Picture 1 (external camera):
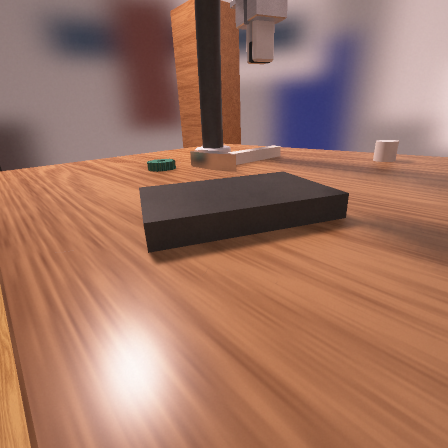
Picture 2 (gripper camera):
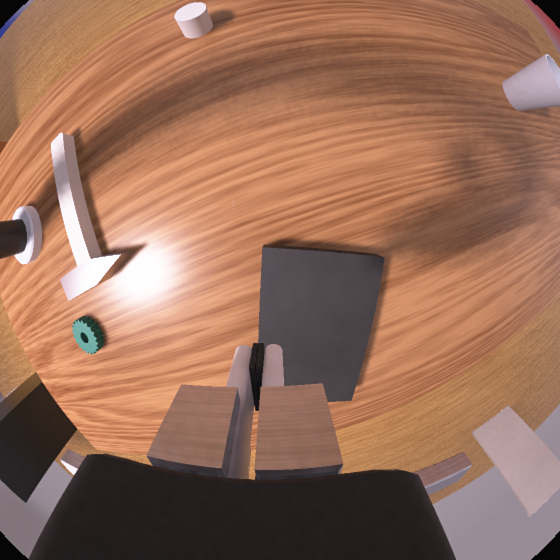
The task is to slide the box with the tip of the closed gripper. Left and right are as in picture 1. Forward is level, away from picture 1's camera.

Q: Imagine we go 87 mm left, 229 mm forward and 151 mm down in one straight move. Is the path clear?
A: No.
